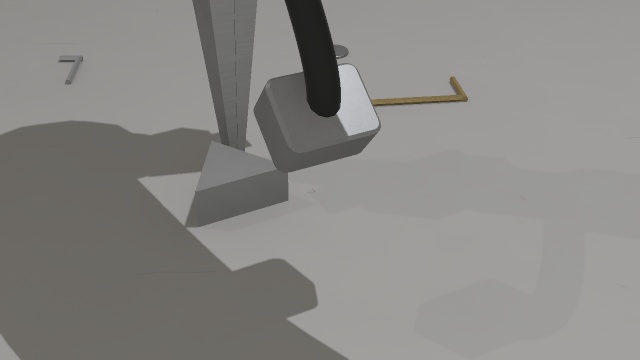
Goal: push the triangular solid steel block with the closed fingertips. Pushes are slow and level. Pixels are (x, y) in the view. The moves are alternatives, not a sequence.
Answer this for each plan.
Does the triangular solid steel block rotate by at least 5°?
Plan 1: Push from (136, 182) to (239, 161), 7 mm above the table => Yes
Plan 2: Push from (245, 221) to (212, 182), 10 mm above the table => Yes
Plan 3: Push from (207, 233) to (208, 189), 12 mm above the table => Yes
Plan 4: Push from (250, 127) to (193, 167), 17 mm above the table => Yes
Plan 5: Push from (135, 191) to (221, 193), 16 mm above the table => Yes
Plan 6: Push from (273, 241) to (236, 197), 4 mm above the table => No
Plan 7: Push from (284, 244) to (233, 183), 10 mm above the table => No
